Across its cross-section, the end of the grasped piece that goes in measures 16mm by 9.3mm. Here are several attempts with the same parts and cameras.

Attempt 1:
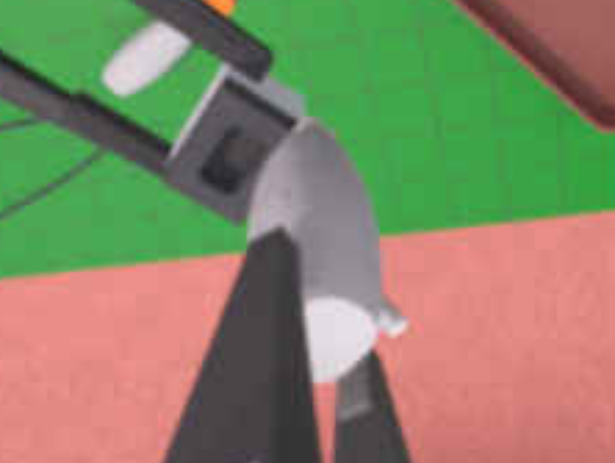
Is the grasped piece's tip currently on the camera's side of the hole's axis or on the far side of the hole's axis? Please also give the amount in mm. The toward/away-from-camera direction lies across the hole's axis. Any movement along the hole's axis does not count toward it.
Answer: camera's side, 5.3 mm

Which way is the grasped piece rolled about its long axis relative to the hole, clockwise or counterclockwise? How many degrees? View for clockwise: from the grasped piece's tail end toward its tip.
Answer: clockwise, 4.0°

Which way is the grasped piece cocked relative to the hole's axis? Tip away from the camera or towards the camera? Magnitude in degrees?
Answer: towards, 0.9°
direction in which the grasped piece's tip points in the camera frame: [-0.06, -0.59, 0.81]

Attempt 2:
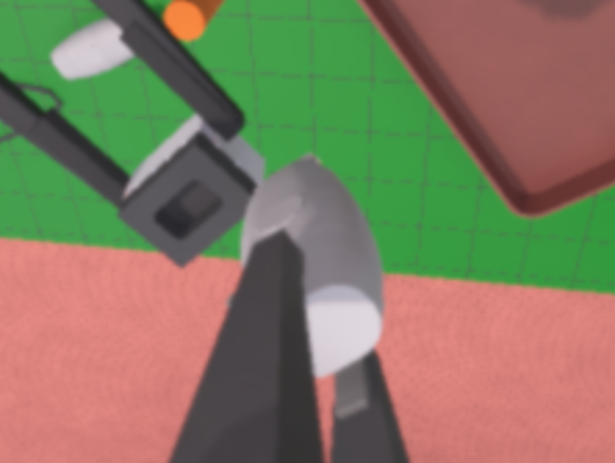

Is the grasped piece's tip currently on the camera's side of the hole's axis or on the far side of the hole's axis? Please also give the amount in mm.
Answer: camera's side, 13.2 mm

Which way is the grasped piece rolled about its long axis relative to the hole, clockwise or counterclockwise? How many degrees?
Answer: clockwise, 10.5°

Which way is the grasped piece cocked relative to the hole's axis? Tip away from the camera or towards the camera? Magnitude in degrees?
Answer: away, 8.6°
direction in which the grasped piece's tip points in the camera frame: [-0.10, -0.45, 0.89]

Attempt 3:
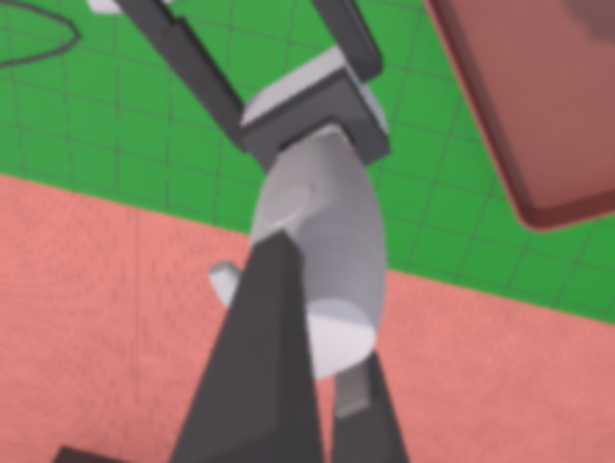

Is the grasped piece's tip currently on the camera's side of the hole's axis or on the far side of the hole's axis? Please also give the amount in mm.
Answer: far side, 0.1 mm

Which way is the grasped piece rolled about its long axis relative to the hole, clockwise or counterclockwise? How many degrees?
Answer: 0.0°

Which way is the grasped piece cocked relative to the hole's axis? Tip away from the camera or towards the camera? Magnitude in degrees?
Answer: 0.0°
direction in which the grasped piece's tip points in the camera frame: [0.00, -0.57, 0.82]

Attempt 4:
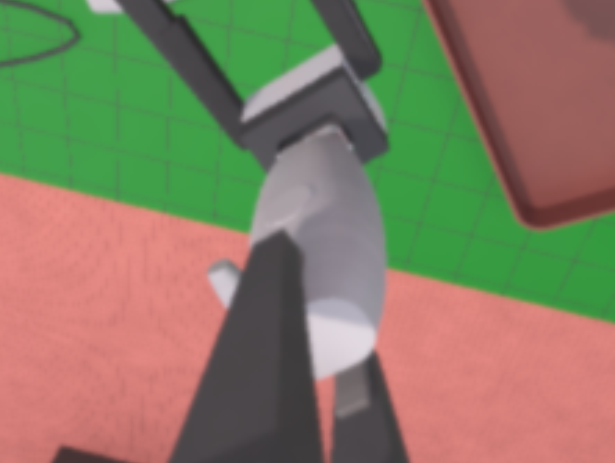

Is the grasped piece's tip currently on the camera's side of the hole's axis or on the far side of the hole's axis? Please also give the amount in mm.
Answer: 0.0 mm

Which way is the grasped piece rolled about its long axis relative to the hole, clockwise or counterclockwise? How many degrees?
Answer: 0.0°

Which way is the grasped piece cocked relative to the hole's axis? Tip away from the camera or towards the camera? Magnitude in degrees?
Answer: 0.0°
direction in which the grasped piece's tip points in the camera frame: [0.00, -0.57, 0.82]

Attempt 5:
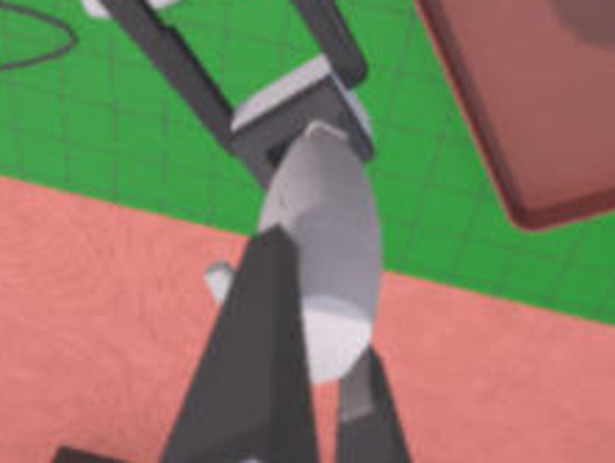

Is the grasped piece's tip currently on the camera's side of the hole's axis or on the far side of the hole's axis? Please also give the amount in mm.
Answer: camera's side, 3.5 mm

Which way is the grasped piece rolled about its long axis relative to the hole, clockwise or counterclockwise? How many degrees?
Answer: counterclockwise, 30.2°

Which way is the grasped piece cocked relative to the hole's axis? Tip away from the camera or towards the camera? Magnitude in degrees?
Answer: 0.0°
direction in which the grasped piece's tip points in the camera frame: [0.00, -0.57, 0.82]

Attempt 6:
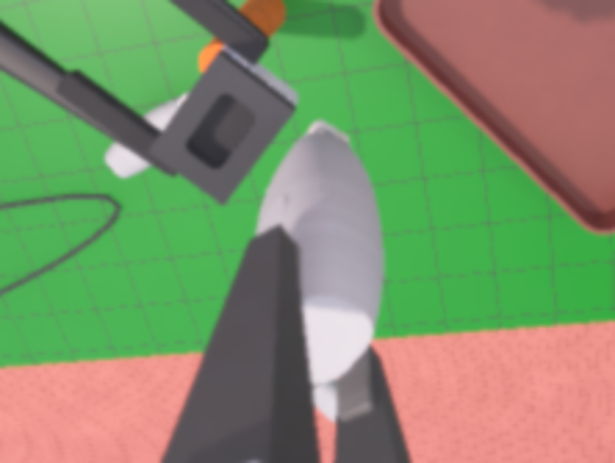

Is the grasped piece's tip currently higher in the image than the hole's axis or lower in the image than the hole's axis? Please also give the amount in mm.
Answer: lower, 4.6 mm

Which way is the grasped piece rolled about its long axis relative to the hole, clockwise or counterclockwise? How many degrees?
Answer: counterclockwise, 4.4°

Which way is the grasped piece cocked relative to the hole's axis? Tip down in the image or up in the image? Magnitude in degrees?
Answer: up, 12.2°
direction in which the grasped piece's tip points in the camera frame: [0.00, -0.57, 0.82]

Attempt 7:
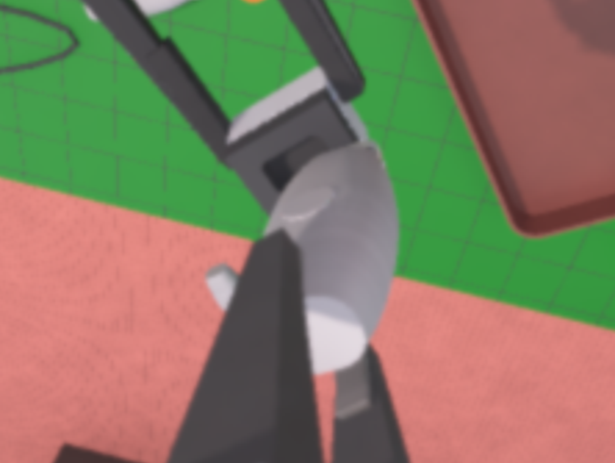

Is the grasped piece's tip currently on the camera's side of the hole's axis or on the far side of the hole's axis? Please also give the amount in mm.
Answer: camera's side, 3.0 mm

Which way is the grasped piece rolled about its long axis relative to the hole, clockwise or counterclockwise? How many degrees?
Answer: clockwise, 8.7°

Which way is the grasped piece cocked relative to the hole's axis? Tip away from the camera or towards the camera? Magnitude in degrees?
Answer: away, 3.0°
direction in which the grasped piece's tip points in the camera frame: [0.14, -0.53, 0.84]

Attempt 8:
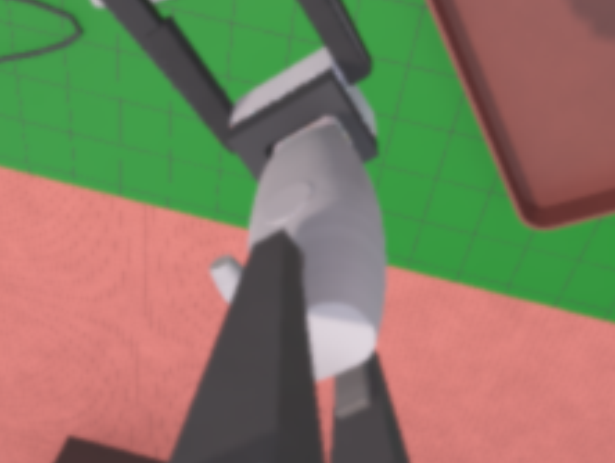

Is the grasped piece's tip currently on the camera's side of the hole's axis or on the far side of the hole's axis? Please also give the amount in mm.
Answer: camera's side, 2.5 mm

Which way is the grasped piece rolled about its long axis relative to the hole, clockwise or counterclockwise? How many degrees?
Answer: clockwise, 0.5°

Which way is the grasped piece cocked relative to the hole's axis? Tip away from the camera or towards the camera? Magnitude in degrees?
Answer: towards, 1.9°
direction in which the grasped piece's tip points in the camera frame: [-0.02, -0.61, 0.80]
